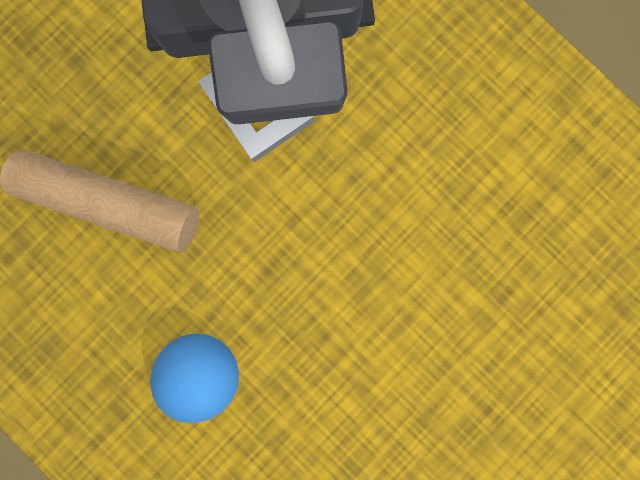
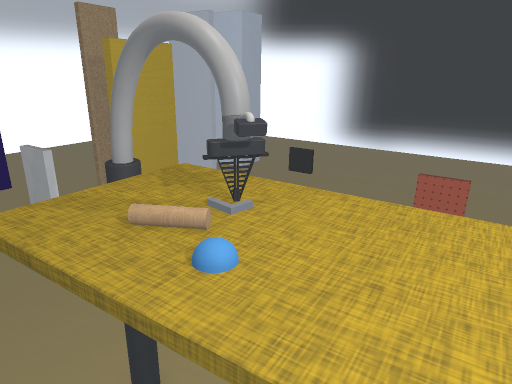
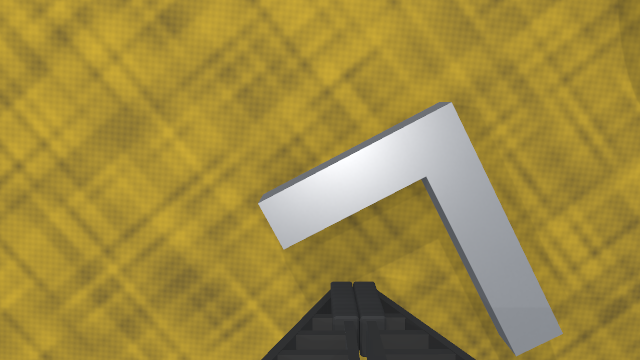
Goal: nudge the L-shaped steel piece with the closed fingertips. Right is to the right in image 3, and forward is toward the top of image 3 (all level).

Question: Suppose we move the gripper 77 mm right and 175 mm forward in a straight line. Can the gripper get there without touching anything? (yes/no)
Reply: no
